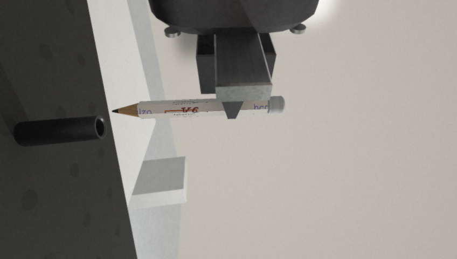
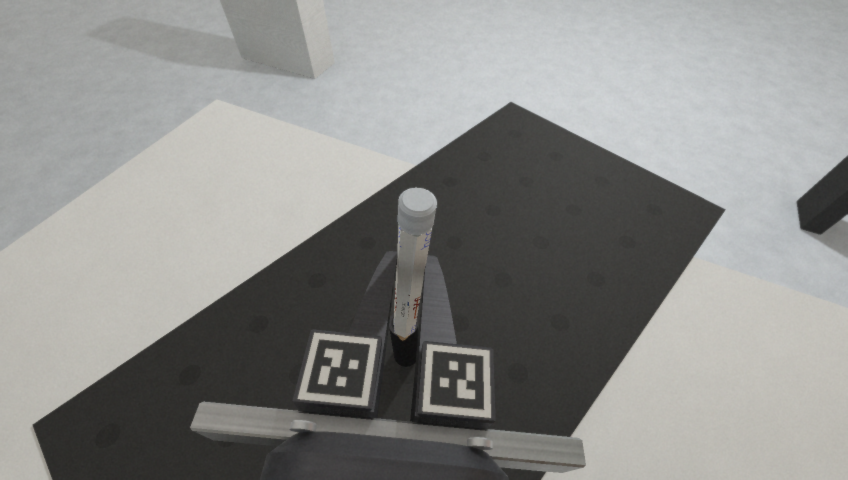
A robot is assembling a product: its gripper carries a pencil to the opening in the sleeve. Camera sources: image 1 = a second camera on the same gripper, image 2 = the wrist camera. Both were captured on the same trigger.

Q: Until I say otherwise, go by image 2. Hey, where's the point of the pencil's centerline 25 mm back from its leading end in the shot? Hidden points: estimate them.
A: [405, 317]

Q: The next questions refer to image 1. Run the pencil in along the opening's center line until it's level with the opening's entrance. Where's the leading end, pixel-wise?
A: [88, 113]

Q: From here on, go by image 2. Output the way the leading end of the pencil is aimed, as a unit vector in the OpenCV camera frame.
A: [-0.09, 0.58, 0.81]

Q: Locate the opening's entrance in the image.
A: [403, 322]

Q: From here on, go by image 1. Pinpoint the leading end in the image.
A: [112, 111]

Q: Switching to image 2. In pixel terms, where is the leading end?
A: [402, 340]

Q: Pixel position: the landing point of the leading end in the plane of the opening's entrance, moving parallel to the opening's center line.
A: [403, 350]

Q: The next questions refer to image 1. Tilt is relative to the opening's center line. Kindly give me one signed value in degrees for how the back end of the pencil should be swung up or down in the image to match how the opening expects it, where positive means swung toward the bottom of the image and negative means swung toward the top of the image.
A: -2.7°

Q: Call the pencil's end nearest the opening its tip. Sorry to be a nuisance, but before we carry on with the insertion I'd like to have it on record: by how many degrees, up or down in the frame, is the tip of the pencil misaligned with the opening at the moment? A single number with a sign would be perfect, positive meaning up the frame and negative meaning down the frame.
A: +2.7°

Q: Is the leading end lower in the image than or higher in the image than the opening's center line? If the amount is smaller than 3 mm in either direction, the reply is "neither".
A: Higher

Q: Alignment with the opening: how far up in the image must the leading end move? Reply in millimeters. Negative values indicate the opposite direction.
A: -8.6

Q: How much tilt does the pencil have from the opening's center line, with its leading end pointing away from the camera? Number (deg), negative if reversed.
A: 4.4

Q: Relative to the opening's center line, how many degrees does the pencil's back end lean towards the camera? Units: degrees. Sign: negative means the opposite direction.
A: 4.4

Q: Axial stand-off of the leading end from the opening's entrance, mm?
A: 12.5 mm

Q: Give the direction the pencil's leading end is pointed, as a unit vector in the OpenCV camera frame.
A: [-1.00, 0.04, -0.03]

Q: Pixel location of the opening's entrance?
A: [101, 127]

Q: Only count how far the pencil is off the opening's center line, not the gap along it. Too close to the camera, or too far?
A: Too close.

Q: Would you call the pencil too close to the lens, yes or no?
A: Yes

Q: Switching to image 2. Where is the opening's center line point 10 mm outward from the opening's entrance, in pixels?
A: [402, 313]

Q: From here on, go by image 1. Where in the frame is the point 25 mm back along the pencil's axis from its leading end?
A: [157, 109]
